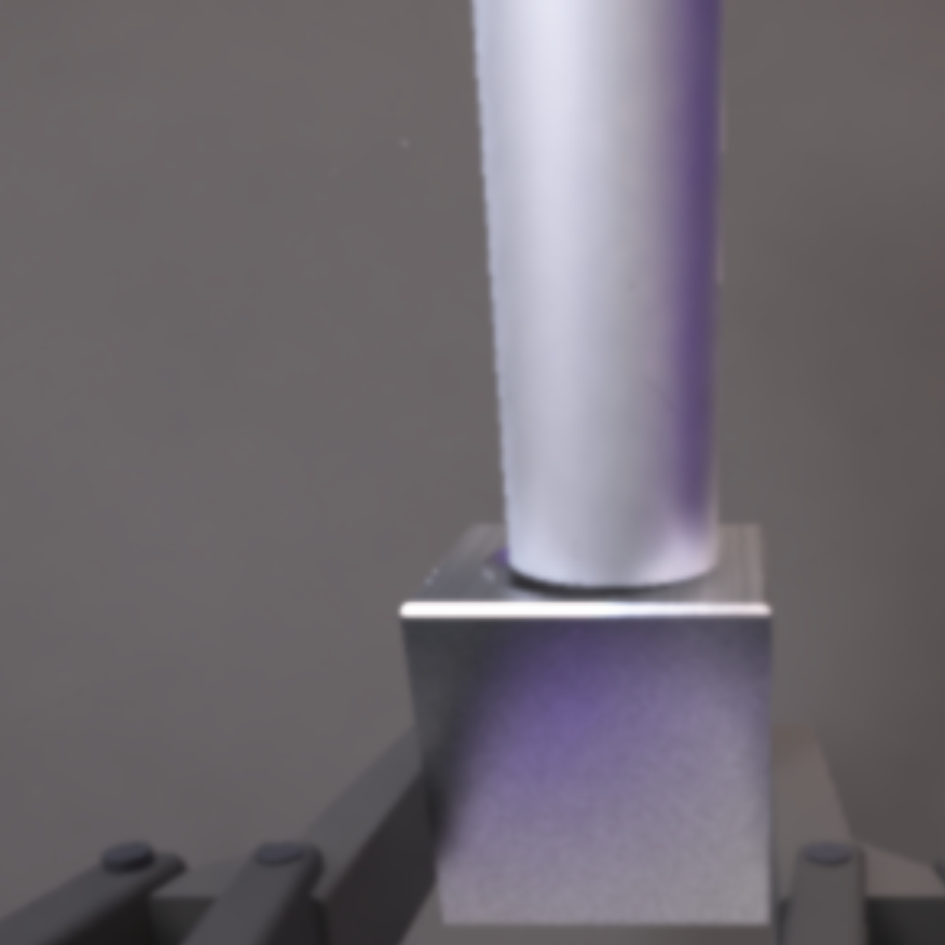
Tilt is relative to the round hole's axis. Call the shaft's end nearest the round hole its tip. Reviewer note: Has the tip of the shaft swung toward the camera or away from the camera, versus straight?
The tip has swung 2° toward the camera.

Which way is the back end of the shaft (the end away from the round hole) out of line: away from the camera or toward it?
Away from the camera

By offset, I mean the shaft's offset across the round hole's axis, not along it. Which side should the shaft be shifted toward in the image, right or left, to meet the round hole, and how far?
Left, 2.2 mm

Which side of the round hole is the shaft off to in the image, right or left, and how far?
Right, 2.2 mm
